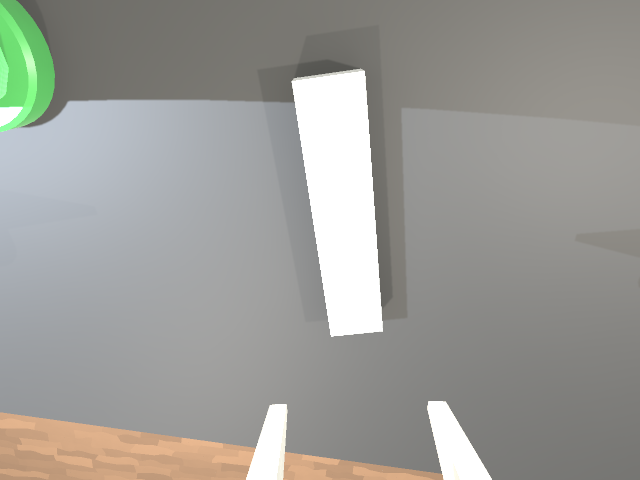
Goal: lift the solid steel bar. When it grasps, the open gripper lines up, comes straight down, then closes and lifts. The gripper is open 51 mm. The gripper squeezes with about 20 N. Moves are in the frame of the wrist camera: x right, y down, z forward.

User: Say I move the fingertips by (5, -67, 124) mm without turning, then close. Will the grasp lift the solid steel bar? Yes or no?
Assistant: No

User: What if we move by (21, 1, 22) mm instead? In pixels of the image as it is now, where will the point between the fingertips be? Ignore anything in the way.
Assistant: (400, 384)

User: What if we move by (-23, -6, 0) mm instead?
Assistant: (294, 389)
